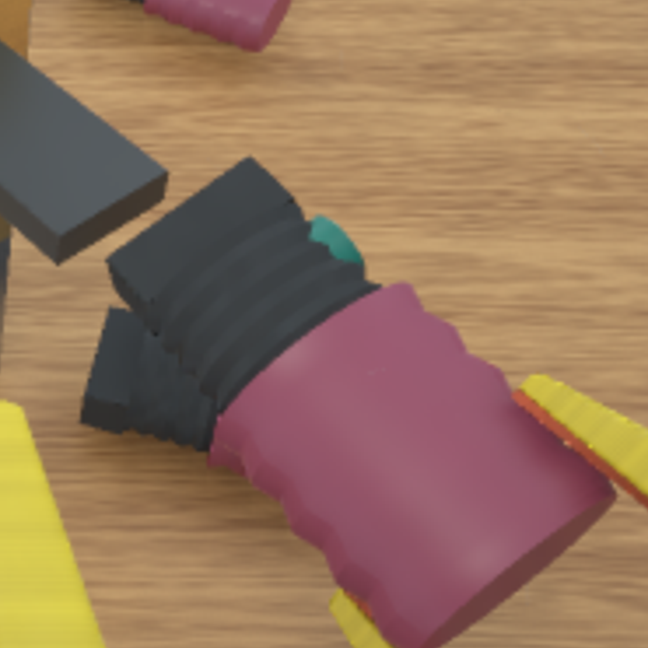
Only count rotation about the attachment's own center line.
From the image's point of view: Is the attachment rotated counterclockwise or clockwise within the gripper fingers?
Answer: Clockwise
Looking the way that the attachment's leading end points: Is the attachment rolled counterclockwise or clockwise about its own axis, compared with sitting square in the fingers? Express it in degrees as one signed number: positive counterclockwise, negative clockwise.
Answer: -26
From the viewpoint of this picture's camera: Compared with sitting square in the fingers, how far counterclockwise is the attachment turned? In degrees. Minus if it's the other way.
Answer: -26
